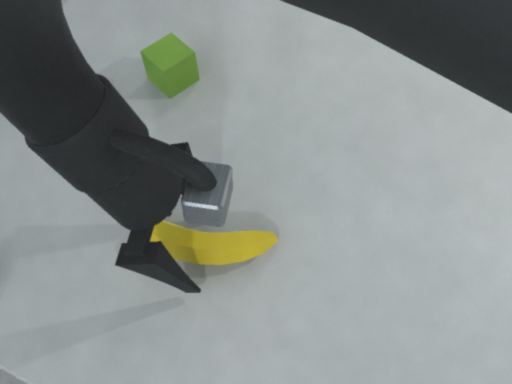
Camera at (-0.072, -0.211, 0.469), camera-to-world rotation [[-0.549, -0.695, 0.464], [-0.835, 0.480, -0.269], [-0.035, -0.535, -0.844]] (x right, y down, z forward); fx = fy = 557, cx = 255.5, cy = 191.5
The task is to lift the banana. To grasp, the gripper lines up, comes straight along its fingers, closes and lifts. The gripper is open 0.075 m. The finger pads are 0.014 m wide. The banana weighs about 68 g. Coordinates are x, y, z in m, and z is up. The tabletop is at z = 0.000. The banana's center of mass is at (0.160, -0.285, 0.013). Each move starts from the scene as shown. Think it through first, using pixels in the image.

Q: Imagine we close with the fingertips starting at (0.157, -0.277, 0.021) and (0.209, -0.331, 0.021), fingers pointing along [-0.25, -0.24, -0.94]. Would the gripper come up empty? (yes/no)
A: Open fingertips: (194, 245) and (216, 177)
Their height above the table: 0.021 m
Way in: a finger hits the banana at (184, 240).
Answer: yes

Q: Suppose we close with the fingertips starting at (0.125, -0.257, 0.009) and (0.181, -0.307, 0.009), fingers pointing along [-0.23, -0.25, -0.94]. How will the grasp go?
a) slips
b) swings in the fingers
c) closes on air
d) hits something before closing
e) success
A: Open fingertips: (194, 290) and (211, 217)
Their height above the table: 0.009 m
Way in: clear.
The fingers overlap it by 0.023 m from their tips.
Width at the pads: 0.033 m
Once gripped, the pads press on it head-on.
Weight: about 68 g
Center of mass: (202, 242)
The pads can hold that.
Answer: e

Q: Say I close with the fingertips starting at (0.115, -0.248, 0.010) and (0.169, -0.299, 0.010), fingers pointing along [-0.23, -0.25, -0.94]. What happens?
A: Open fingertips: (191, 304) and (210, 229)
Their height above the table: 0.010 m
Way in: clear.
The fingers overlap it by 0.022 m from their tips.
Width at the pads: 0.033 m
Once gripped, the pads press on it head-on.
Weight: about 68 g
Center of mass: (202, 242)
The pads can hold that.
Answer: It's held firmly, and lifts cleanly.

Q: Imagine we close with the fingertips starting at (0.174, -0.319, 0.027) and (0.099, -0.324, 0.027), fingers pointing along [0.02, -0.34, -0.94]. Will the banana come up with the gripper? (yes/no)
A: Open fingertips: (223, 206) and (273, 265)
Their height above the table: 0.027 m
Way in: clear.
The fingers overlap it by 0.003 m from their tips.
They meet a corner or a slope.
That's too steep for friction to hold.
Answer: no

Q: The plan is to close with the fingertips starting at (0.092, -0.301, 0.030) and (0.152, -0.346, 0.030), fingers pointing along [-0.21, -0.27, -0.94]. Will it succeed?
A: Open fingertips: (256, 283) and (261, 207)
Their height above the table: 0.030 m
Way in: clear.
Between the pads: nothing. They close 0.003 m short of it.
Answer: No.

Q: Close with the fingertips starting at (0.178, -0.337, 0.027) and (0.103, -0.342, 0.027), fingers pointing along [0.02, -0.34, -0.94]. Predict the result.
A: Open fingertips: (238, 194) and (288, 250)
Their height above the table: 0.027 m
Way in: clear.
Between the pads: nothing. They close 0.005 m to the side of it.
Answer: The fingers miss it, and close on air.
